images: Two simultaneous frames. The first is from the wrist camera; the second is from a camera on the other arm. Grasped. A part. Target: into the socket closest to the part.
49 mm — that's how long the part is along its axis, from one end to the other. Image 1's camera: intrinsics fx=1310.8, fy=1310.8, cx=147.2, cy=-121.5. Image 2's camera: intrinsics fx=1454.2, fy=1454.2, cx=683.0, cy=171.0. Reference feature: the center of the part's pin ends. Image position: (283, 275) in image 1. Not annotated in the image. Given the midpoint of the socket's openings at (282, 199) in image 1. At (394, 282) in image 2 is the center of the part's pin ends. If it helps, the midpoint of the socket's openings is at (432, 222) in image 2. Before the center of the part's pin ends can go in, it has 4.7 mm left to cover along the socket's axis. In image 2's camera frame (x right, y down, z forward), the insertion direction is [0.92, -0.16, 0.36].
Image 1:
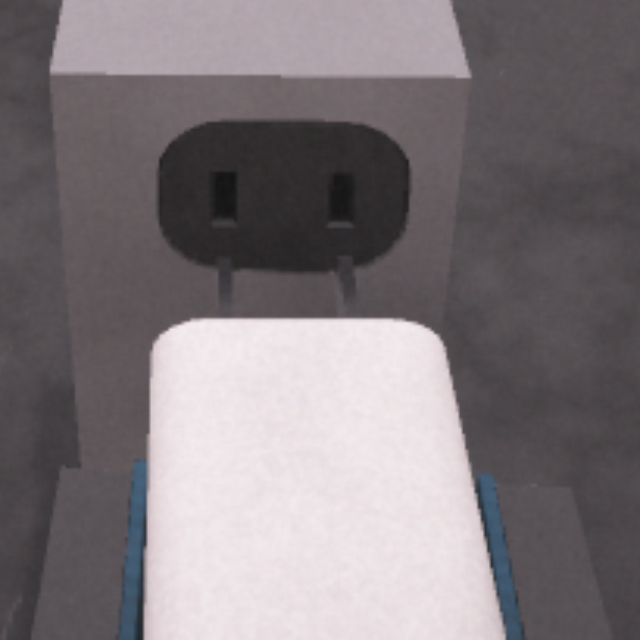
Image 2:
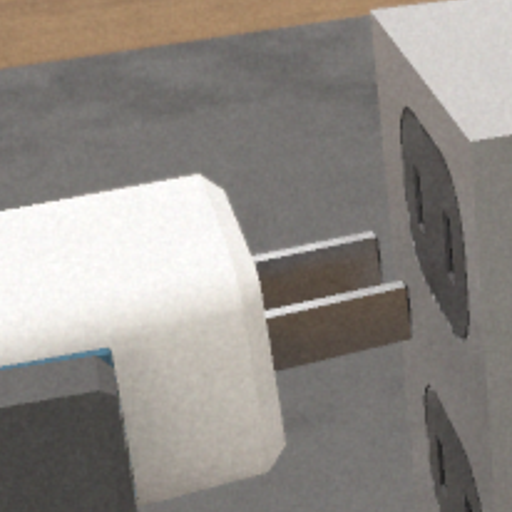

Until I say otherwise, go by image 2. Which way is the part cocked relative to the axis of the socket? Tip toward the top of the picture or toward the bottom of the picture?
Up

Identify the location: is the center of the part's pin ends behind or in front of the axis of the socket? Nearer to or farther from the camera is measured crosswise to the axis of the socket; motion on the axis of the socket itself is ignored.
Behind
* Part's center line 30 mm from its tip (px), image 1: (305, 536)
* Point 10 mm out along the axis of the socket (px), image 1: (286, 268)
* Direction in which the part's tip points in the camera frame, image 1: [0.02, -0.50, 0.87]
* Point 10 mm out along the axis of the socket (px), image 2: (339, 238)
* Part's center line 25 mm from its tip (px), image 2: (154, 336)
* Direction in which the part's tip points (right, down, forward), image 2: [0.91, -0.19, 0.37]
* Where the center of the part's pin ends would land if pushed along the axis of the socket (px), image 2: (437, 274)
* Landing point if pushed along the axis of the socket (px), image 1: (281, 243)

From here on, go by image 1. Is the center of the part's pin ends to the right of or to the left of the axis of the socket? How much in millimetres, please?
Left, 0.3 mm
